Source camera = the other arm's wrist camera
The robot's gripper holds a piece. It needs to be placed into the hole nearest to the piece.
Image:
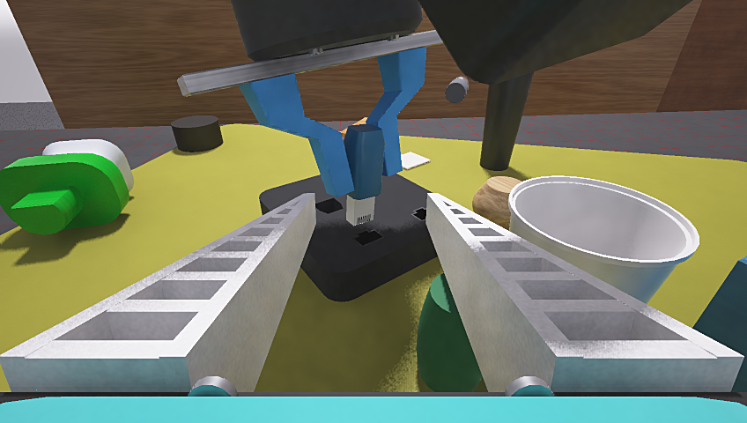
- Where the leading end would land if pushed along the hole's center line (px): [360, 231]
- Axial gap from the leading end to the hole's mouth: 6.5 mm
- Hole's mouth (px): [368, 237]
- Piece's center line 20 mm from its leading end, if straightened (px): [358, 183]
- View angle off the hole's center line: 55°
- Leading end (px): [359, 220]
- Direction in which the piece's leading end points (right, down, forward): [-0.06, 0.88, 0.46]
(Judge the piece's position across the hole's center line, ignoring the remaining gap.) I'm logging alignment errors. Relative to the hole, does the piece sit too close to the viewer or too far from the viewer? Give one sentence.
It sits too far from the viewer.
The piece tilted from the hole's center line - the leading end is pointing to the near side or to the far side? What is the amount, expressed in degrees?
3° to the near side
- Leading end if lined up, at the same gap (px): [368, 226]
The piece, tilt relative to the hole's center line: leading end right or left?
Left
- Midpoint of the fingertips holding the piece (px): [365, 181]
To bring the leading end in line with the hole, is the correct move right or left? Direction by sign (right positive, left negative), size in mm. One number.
4.2
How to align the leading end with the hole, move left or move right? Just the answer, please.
Right
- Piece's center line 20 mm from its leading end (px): [361, 182]
